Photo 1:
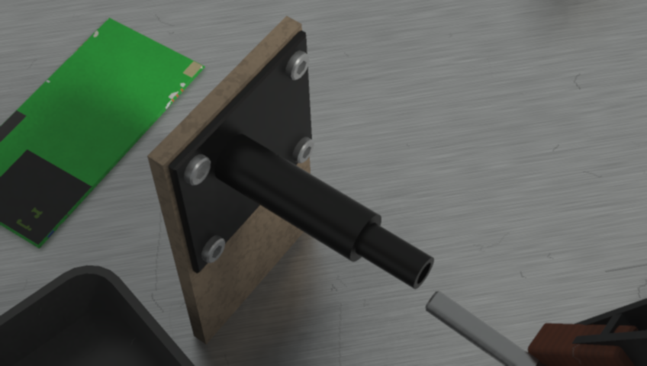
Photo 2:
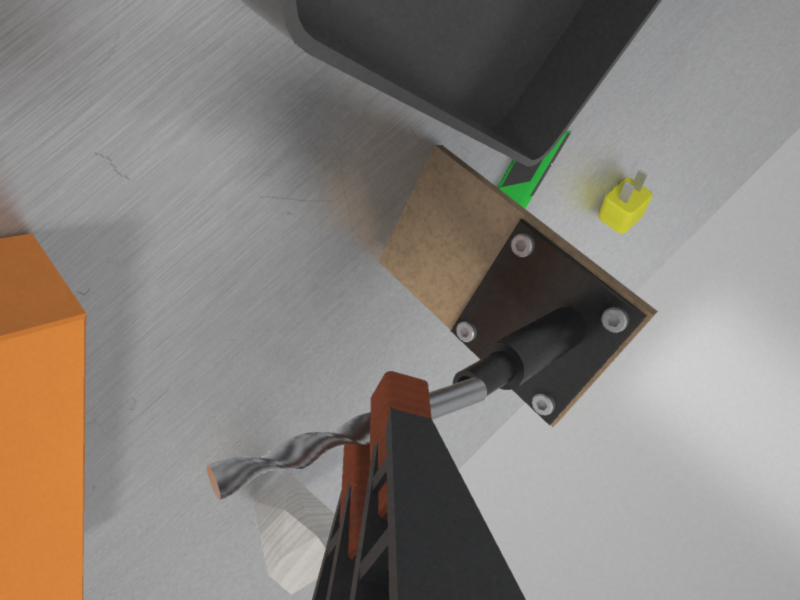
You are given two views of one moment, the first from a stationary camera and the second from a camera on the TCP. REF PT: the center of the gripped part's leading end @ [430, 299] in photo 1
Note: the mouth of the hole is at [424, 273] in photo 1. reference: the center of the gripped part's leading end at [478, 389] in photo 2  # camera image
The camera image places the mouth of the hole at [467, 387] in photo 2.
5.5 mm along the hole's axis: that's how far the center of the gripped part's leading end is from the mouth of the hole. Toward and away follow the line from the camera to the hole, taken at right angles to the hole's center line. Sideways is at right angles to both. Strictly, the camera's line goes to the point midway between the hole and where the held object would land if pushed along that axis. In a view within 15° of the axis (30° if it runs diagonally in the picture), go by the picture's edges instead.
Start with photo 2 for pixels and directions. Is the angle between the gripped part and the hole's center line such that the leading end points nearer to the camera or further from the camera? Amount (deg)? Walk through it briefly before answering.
If it were straight, the gripped part would be seen about 39° from end-on
It's seen about 42° from end-on
Its back end leans 42 - 39 = 3° further from the camera, so its leading end points nearer to the camera
Answer: Nearer, 3°
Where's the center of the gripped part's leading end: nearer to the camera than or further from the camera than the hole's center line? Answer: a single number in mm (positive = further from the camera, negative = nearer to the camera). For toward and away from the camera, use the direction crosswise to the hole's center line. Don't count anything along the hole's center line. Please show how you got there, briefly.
Photo 2: leading end at [478, 389], hole at [467, 387]
Photo 1: leading end at [430, 299], hole at [424, 273]
Let g be the gap along the axis, d the offset away from photo 2's camera, and s the offset downward in photo 2
s ≈ 1.5 mm
In photo 2 it looks -1.8 mm out along the axis: 0.64 g + 0.77 d - 0.01 s = -1.8
In photo 1 it looks 3.9 mm out along the axis: 0.97 g + 0.17 d - 0.17 s = 3.9
Solving: g = 5.5 mm, d = -6.9 mm
Answer: -6.9
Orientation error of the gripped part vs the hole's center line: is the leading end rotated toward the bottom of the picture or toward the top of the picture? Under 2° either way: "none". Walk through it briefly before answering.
Leading end at [478, 389]
50 mm back along its center line: [257, 466]
If it were straight, that would be at [285, 510]
The difference has a component of 52.7 px toward the top of the picture
At about 7.19 px/mm, that's 52.7 / 7.19 = 7.3 mm
Its back end leans asin(7.3 / 50) = 8° that way, so its leading end points toward the bottom of the picture
Answer: Down
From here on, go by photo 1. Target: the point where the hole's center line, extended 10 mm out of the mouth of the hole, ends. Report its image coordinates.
[463, 297]
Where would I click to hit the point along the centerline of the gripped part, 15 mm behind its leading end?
[490, 341]
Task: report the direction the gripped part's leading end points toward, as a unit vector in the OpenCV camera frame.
[-0.80, -0.56, 0.22]
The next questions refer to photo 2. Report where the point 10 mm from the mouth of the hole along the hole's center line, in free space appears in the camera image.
[441, 403]
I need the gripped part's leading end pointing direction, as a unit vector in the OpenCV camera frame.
[0.73, -0.11, 0.67]
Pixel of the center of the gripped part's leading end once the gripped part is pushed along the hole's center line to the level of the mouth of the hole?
[492, 380]
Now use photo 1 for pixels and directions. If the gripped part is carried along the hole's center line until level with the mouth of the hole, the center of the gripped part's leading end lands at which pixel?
[408, 285]
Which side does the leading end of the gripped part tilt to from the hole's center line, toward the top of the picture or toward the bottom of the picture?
Up
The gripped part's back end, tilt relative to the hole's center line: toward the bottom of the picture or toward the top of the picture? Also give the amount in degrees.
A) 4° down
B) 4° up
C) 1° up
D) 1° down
A
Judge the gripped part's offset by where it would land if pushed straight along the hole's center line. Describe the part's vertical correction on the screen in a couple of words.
Move it up
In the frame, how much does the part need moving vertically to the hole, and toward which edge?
3.9 mm, toward the top edge
